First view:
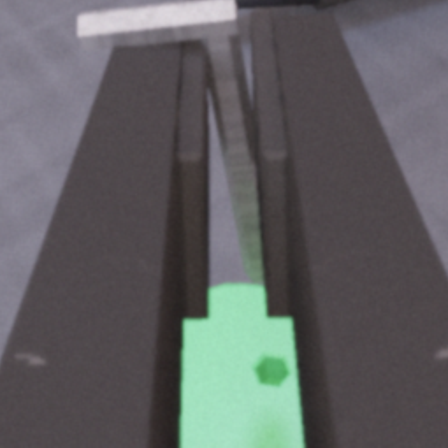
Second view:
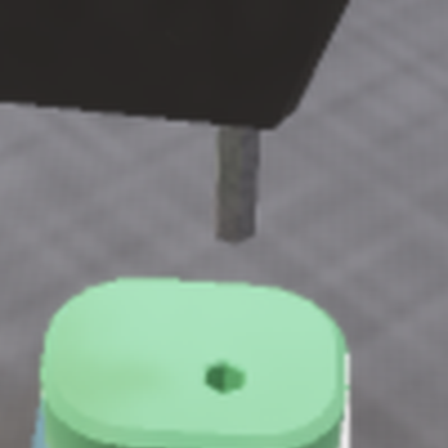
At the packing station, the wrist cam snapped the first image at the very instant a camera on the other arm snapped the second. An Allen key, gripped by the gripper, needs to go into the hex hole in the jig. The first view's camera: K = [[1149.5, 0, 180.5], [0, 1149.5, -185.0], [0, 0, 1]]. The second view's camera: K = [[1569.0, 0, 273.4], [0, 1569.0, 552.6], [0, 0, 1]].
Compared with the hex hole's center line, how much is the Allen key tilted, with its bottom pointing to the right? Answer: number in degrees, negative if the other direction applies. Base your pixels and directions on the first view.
3

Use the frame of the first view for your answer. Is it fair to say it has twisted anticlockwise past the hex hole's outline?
Yes

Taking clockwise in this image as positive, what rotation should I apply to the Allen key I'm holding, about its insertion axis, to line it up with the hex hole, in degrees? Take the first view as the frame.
+11°

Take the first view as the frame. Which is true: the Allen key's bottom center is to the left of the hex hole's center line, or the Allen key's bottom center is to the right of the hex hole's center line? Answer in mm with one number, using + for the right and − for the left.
0.0

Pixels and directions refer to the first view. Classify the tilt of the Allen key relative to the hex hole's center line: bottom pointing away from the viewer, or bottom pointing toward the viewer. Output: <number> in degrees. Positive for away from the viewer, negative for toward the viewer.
0

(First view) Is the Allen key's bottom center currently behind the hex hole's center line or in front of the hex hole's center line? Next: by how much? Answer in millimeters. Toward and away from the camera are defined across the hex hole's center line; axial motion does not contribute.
0.0 mm
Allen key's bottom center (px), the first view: (262, 271)
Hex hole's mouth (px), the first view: (271, 369)
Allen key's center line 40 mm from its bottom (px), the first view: (216, 21)
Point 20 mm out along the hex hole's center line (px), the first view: (262, 269)
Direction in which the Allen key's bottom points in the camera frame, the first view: [0.15, 0.85, 0.50]
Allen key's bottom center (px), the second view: (233, 232)
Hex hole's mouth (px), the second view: (225, 376)
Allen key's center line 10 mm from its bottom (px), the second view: (237, 143)
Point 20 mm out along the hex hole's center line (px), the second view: (233, 229)
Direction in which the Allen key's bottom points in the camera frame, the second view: [-0.06, 0.66, 0.75]
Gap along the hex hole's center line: 19.6 mm
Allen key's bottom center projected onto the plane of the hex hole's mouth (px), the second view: (224, 376)
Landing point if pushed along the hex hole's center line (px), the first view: (271, 369)

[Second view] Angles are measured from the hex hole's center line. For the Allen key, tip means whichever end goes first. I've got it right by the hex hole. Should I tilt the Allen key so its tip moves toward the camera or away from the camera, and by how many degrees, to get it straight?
Tip away from the camera, 3°
